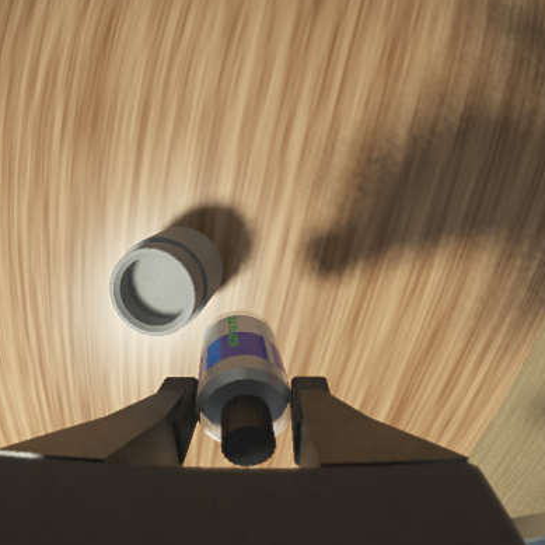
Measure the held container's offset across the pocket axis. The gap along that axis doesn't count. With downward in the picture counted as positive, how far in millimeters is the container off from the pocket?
+12 mm
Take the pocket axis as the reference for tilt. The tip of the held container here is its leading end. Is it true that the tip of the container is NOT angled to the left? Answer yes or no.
no
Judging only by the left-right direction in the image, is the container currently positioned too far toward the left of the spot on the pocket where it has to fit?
No
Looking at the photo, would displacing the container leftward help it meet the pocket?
Yes
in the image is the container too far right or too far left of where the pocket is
too far right
